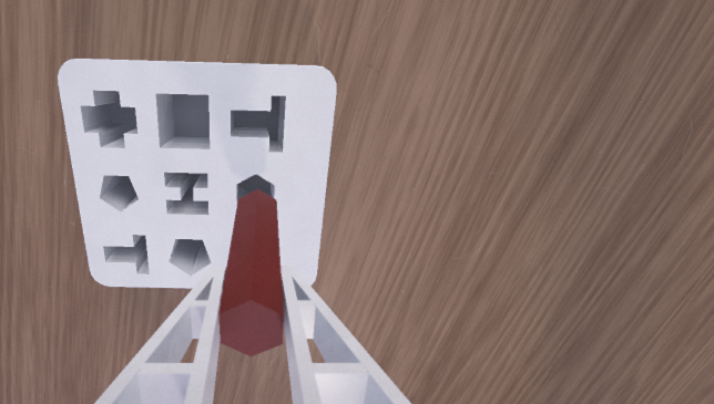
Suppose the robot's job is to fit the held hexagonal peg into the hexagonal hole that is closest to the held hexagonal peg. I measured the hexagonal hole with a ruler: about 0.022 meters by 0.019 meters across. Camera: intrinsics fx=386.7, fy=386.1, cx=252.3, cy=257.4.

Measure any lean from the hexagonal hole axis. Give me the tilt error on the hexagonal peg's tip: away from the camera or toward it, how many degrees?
Toward the camera, 5.4°

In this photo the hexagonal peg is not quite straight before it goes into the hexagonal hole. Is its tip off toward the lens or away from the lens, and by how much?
Toward the lens, 5.4°

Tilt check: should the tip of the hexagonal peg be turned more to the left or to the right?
left
